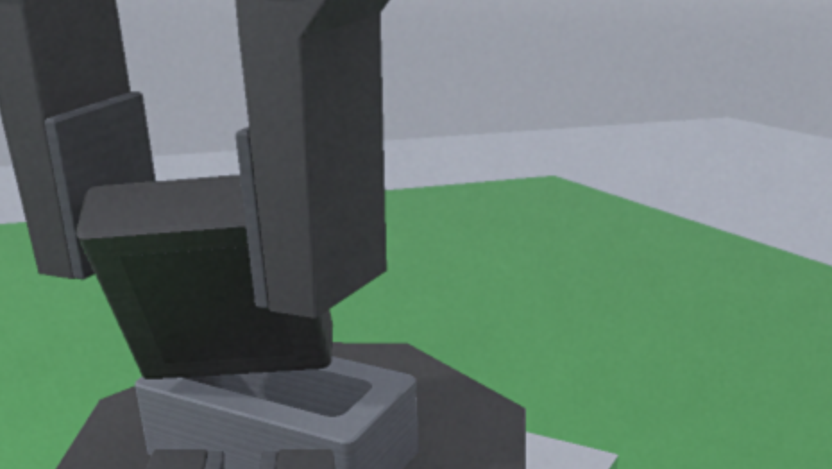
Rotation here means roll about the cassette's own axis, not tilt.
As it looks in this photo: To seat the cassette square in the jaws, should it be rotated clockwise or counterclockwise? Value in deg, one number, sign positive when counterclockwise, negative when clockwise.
-24
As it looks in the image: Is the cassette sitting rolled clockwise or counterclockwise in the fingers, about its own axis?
counterclockwise
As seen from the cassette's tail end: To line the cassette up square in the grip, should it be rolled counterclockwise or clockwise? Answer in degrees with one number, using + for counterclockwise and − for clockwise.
-24
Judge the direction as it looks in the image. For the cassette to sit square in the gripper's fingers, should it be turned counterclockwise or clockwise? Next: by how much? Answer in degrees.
clockwise, 24°
